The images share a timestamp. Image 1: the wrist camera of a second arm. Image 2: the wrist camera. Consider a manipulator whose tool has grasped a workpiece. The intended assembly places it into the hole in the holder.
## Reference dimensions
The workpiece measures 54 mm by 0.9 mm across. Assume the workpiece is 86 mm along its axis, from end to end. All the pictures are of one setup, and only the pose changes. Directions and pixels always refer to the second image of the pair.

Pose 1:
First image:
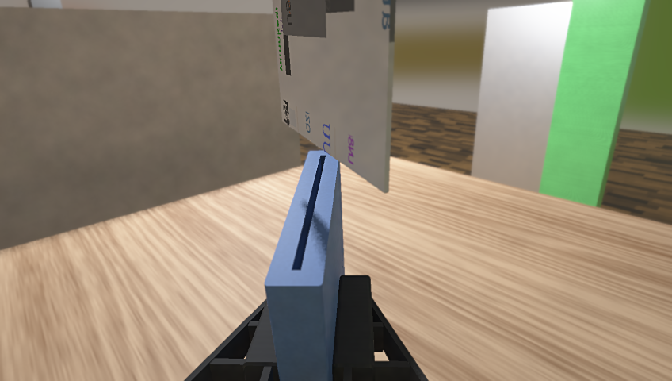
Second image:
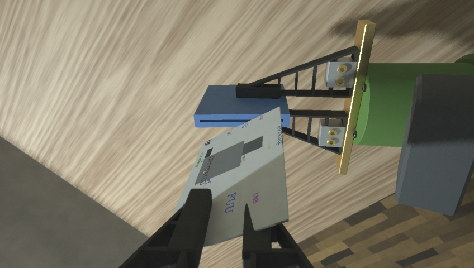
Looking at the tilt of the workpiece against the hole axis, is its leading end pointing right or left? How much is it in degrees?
Right, 2.0°

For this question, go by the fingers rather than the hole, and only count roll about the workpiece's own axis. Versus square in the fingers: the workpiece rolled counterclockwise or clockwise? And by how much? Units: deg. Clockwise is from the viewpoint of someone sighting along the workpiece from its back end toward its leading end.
Counterclockwise, 27.9°

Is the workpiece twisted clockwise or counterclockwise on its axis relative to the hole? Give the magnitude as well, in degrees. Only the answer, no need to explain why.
Counterclockwise, 28.0°

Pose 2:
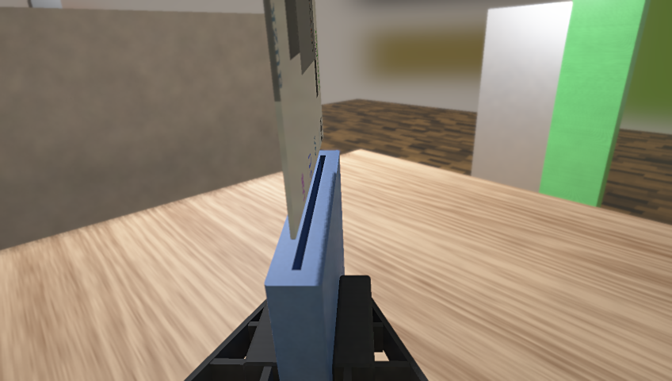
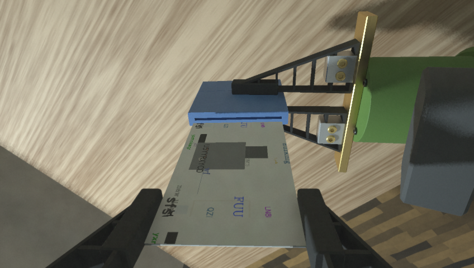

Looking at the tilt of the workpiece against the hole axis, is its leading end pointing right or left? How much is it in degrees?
0.0°

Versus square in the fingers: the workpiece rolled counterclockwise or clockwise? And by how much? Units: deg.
0.0°

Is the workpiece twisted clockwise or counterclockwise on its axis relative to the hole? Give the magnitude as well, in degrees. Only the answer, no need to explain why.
0.0°

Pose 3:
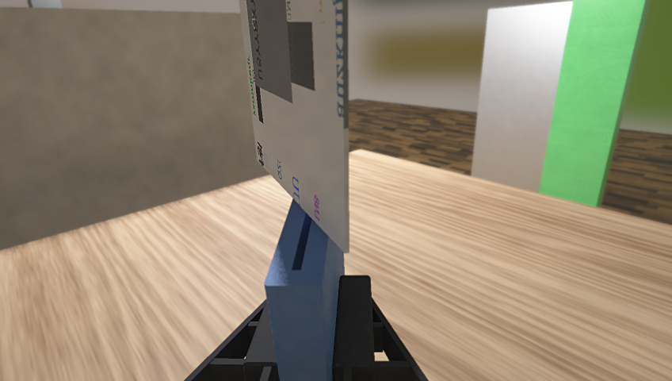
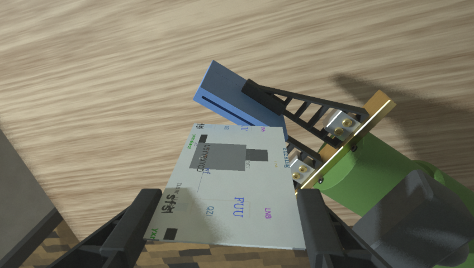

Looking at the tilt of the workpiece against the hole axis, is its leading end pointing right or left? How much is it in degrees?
Right, 0.4°

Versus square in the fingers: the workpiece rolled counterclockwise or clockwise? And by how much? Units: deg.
Clockwise, 3.7°

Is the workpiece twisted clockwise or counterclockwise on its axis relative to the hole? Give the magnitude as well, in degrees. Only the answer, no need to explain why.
Counterclockwise, 30.3°

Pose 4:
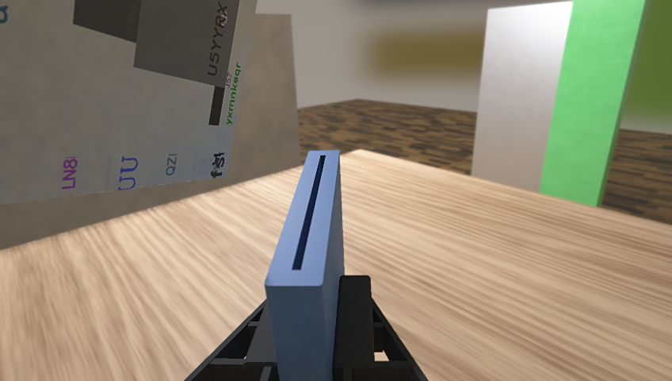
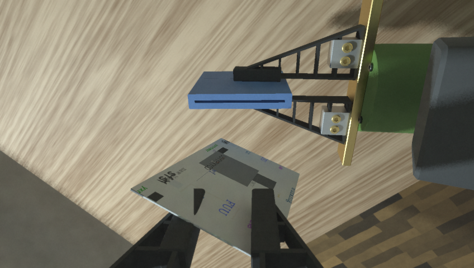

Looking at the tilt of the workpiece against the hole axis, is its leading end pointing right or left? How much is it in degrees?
Right, 15.3°

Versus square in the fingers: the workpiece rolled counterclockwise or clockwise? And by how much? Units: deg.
Clockwise, 21.9°

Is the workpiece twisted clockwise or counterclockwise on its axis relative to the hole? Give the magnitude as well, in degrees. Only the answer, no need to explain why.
Clockwise, 18.8°

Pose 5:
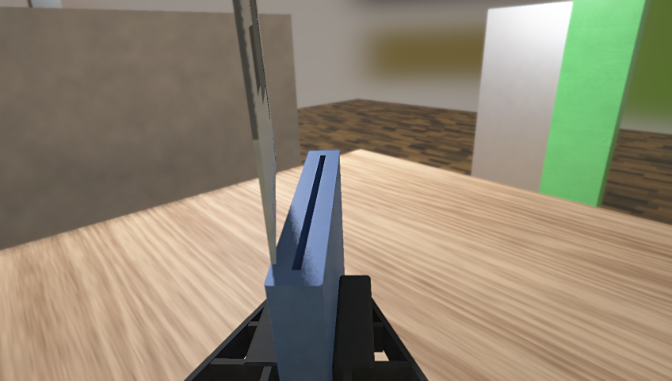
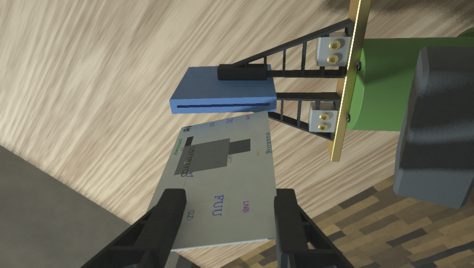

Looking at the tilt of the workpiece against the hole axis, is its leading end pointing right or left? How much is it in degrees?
0.0°

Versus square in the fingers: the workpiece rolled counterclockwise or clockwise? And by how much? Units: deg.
Counterclockwise, 11.4°

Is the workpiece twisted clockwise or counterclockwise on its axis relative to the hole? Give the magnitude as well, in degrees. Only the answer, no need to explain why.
Counterclockwise, 11.4°

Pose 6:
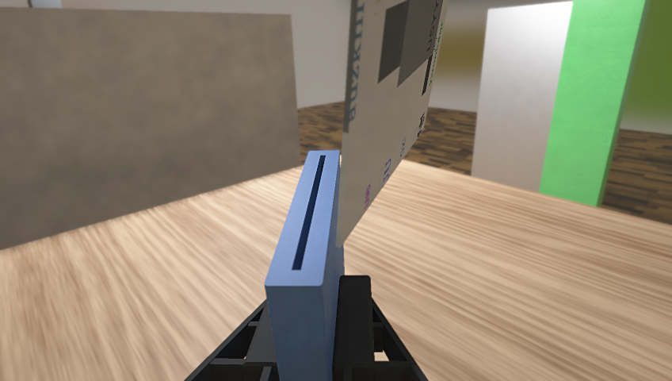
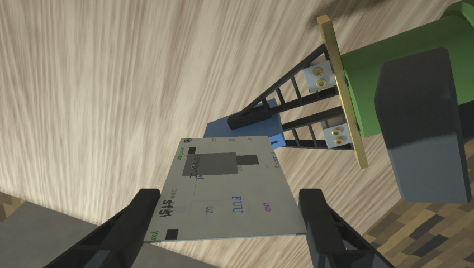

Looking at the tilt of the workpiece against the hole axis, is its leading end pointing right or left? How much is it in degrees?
Left, 5.1°

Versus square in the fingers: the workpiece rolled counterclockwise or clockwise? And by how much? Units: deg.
Clockwise, 1.5°

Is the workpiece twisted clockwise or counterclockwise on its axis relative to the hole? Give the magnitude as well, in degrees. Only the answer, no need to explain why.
Clockwise, 23.3°
